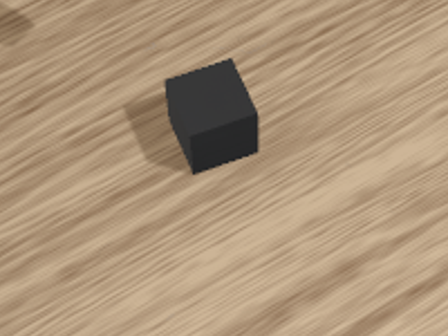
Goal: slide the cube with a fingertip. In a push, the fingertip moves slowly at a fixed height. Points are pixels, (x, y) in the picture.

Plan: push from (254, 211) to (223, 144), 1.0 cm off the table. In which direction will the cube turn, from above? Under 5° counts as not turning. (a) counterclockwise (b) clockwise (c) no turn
c
